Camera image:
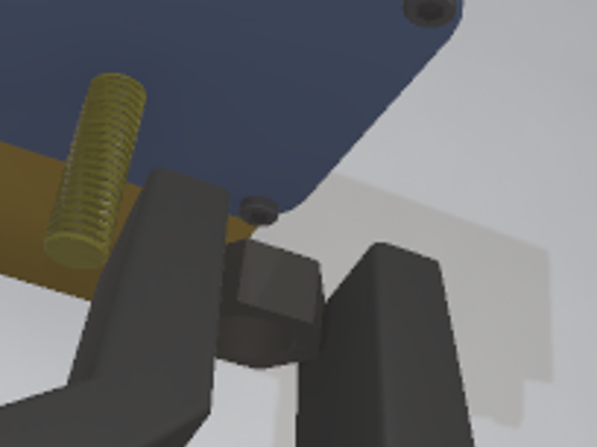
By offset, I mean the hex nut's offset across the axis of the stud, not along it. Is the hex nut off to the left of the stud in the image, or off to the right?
It's off to the right.

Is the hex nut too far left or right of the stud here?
right

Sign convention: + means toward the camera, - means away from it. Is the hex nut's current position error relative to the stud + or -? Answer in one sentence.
The error is +.
